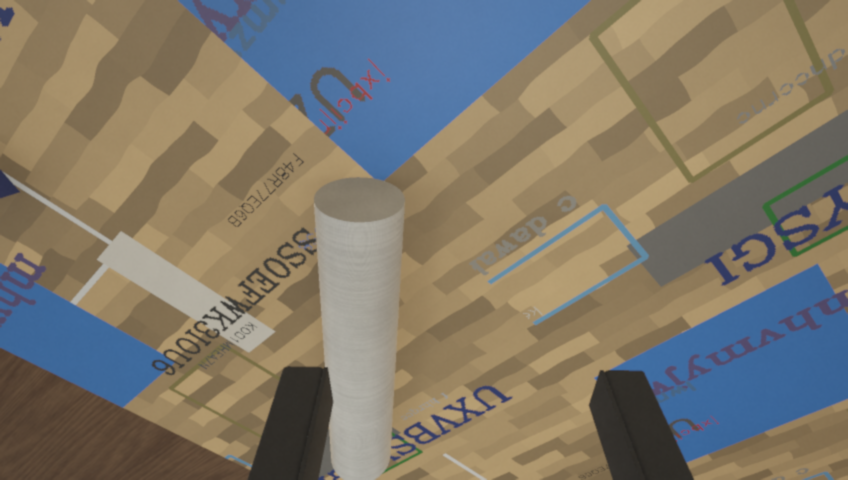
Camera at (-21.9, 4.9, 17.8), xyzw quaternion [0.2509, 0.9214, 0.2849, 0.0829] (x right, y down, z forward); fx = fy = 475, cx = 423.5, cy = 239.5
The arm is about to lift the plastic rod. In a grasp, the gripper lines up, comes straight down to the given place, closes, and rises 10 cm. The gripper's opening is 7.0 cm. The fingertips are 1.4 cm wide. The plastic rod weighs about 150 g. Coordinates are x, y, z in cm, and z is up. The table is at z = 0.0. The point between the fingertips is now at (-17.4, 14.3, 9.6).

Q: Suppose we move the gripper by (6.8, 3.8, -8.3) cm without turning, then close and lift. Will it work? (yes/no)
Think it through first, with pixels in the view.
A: Open fingertips: (294, 335) and (437, 337)
Their height above the table: 1.3 cm
Way in: clear.
The fingers overlap it by 2.2 cm from their tips.
Width at the pads: 3.5 cm
Once gripped, the pads press on it head-on.
Weight: about 150 g
Center of mass: (360, 353), 0.7 cm horizontally from the middle of where it's gripped
The pads can hold that.
Answer: yes

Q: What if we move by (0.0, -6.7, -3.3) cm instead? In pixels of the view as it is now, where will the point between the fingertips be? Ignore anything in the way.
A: (331, 132)

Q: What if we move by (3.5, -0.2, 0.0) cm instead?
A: (352, 421)
